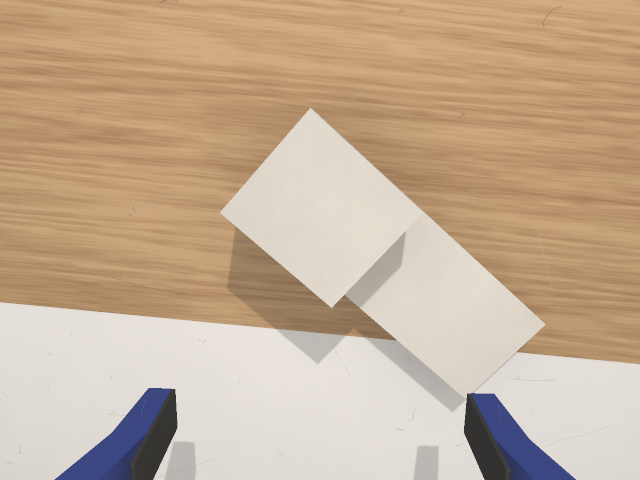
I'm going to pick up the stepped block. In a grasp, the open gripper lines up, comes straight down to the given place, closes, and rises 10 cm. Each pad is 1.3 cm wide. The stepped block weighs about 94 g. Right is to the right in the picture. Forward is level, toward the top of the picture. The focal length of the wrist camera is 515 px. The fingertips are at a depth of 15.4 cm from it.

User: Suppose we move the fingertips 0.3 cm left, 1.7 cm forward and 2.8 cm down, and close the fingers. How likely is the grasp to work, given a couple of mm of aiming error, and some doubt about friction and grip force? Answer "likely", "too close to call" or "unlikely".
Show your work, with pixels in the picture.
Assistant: Open fingertips: [188, 318] and [439, 322]
Their height above the table: 2.2 cm
Way in: clear.
Between the pads: nothing. They close 0.4 cm to the side of it.
Answer: unlikely

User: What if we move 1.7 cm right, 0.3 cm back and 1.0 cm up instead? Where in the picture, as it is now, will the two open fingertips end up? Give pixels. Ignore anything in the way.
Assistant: [228, 436] and [535, 441]
